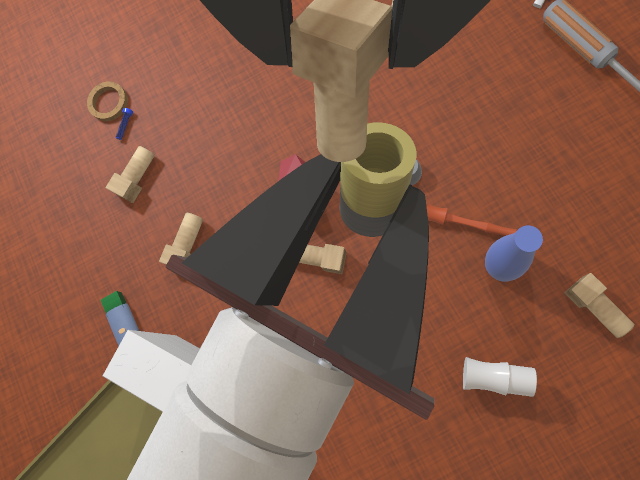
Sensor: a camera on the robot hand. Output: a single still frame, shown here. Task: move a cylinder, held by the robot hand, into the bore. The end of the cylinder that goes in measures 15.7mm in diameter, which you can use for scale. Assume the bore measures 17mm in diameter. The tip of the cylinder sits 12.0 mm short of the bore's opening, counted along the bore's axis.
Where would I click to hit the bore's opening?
(378, 152)
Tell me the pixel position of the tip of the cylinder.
(341, 144)
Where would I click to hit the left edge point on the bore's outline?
(354, 150)
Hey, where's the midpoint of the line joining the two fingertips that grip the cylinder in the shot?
(340, 55)
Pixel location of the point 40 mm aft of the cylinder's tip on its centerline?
(341, 39)
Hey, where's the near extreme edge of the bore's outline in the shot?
(377, 172)
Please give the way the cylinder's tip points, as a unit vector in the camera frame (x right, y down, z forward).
[0.03, 0.54, 0.84]
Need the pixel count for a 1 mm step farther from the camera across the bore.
2.4
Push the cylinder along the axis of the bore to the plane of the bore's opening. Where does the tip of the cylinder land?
(340, 166)
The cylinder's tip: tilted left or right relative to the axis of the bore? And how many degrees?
right, 2°
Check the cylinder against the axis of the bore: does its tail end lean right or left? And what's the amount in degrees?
left, 2°
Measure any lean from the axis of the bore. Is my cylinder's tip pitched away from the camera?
No.
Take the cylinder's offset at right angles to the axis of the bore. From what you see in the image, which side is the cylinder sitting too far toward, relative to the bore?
The left
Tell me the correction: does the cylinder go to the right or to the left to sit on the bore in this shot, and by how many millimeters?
To the right, 12.5 millimeters
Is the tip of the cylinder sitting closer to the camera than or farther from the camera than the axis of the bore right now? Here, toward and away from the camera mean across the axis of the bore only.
closer
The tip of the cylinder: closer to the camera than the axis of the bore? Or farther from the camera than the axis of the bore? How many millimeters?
closer, 6.9 mm
